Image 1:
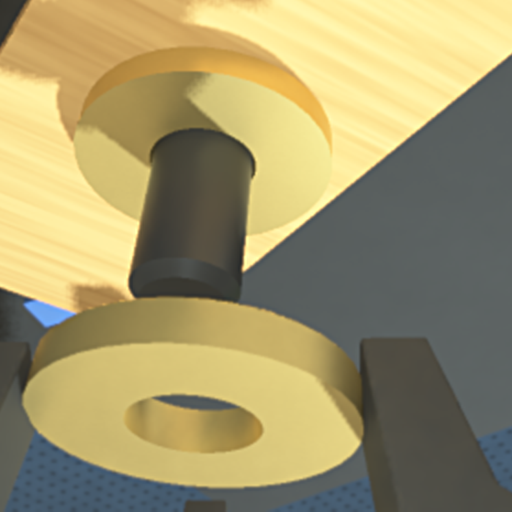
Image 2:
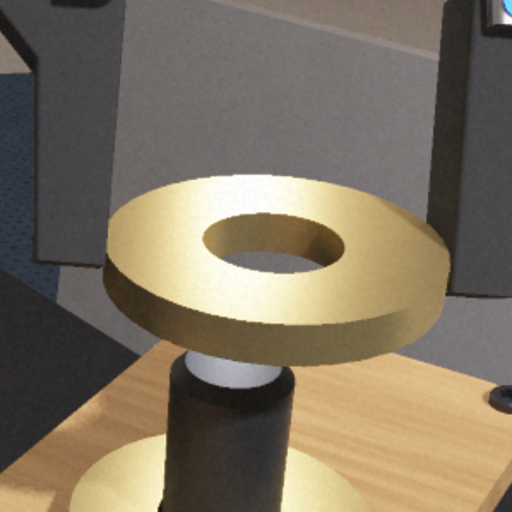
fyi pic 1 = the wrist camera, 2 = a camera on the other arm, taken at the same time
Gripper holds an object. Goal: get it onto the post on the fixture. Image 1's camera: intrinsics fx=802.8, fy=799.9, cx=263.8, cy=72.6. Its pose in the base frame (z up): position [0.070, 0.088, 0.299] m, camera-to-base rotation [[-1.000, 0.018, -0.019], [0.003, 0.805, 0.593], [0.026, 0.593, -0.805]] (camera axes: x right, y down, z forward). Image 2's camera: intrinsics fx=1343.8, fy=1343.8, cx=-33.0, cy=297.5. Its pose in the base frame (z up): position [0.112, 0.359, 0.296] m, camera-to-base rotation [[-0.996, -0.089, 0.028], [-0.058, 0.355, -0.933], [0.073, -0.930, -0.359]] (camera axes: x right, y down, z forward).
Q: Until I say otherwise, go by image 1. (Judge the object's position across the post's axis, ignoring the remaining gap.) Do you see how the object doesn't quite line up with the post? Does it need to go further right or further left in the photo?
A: It needs to go further left.

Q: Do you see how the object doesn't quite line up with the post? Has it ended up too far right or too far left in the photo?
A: It's ended up too far right.

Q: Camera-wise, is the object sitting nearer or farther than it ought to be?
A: nearer

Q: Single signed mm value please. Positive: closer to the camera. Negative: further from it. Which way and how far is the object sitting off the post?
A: 1

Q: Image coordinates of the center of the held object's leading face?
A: (198, 381)

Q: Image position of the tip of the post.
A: (182, 301)

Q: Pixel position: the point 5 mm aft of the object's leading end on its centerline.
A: (194, 418)

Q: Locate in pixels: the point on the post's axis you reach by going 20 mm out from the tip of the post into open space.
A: (162, 437)

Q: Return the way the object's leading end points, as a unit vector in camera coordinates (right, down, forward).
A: [0.06, -0.69, 0.72]

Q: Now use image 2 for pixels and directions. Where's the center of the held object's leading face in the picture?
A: (269, 281)

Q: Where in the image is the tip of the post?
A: (233, 362)

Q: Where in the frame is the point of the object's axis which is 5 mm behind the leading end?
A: (272, 248)

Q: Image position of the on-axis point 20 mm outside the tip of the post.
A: (244, 232)

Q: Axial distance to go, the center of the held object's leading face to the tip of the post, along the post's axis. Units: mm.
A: 12 mm

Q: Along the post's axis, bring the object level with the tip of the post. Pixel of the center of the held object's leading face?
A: (261, 361)

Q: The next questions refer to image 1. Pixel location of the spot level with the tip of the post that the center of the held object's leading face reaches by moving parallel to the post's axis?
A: (208, 300)
